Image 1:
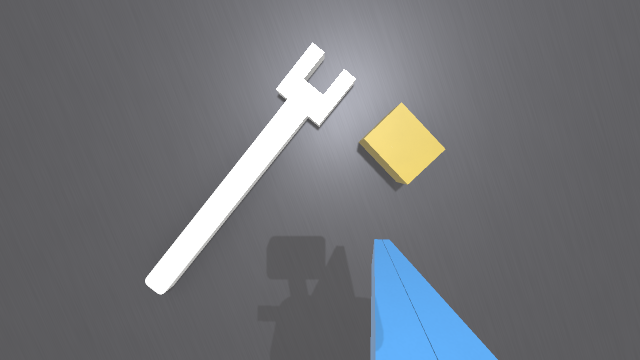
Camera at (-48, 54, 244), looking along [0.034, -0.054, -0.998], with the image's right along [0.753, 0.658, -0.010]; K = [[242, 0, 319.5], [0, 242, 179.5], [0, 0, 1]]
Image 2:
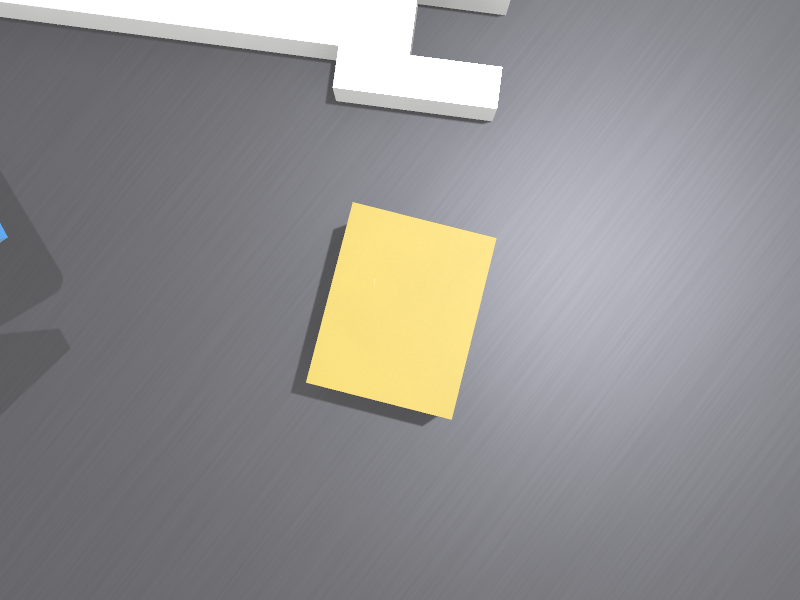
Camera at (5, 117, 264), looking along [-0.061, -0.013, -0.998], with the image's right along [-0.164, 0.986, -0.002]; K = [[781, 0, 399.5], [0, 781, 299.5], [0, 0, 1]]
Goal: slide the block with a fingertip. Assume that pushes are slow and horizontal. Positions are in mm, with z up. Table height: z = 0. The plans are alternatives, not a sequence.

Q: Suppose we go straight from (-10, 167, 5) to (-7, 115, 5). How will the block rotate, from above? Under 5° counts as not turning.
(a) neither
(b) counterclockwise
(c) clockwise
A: a

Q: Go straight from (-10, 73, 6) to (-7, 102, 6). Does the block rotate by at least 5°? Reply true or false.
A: false

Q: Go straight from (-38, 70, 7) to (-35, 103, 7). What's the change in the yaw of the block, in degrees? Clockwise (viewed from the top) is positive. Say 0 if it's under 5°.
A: 17

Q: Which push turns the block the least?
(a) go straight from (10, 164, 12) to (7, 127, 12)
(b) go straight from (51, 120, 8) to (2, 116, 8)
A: (b)

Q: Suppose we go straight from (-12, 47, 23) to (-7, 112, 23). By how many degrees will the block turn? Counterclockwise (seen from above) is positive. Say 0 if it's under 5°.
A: 0

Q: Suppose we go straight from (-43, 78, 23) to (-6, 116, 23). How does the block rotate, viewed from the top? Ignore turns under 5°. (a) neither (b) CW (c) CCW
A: b
